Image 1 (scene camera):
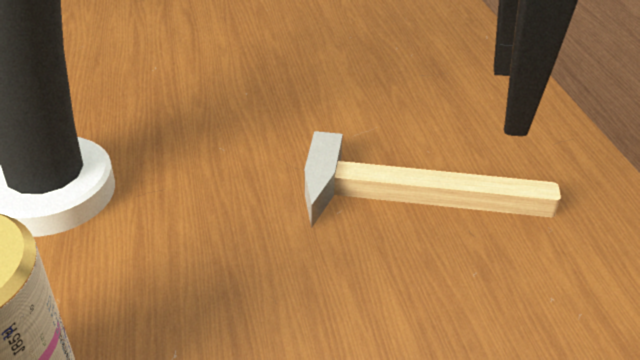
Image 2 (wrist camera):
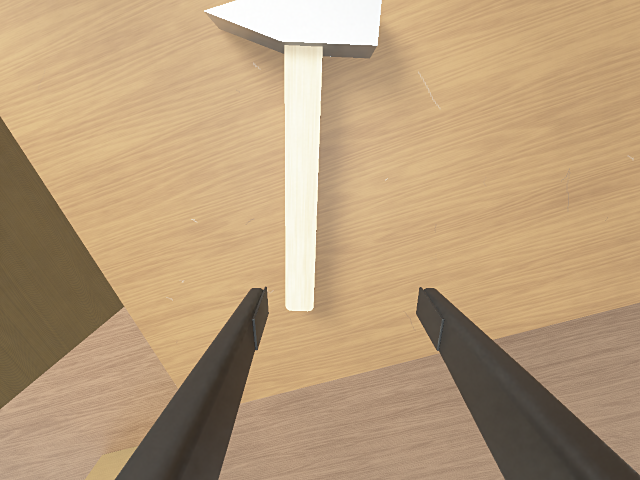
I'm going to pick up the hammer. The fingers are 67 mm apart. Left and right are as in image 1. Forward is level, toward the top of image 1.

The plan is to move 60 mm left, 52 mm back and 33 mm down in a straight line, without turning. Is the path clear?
Yes
